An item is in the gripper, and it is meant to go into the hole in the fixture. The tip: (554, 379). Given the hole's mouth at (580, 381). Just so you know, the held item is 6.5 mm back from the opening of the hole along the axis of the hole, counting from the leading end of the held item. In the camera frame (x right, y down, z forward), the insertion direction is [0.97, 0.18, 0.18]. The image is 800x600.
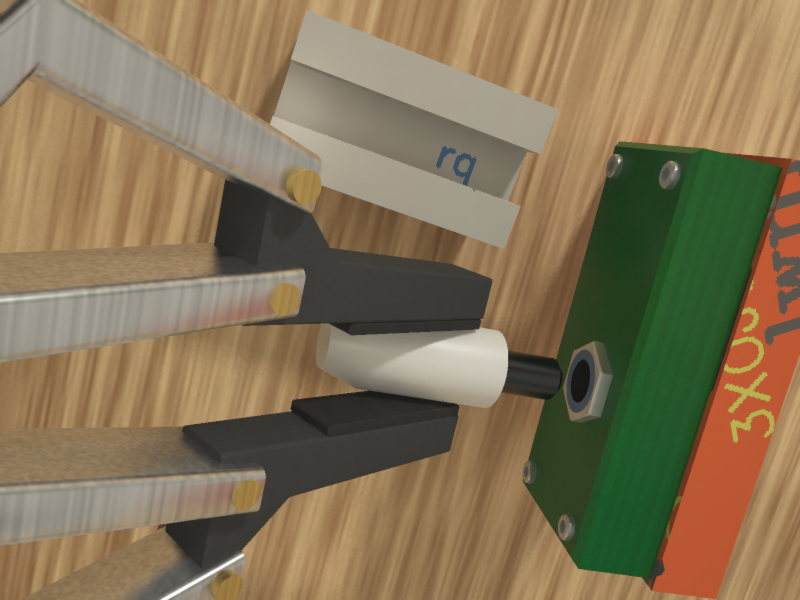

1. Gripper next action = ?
Swing the item's tail end 7.4 deg farther from the camera, pivoting on its tip. Shift the item 0.6 mm up in the image and 2.7 mm farther from the camera. Then guide it straight in.

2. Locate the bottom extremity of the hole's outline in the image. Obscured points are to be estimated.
(576, 402)

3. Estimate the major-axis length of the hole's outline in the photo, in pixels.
44

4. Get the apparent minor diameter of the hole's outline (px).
19

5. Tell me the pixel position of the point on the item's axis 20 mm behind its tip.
(460, 363)

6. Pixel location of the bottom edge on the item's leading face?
(552, 394)

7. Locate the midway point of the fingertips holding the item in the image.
(449, 357)

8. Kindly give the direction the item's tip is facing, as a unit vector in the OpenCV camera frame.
[0.93, 0.18, 0.31]

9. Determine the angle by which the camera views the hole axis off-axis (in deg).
65.6
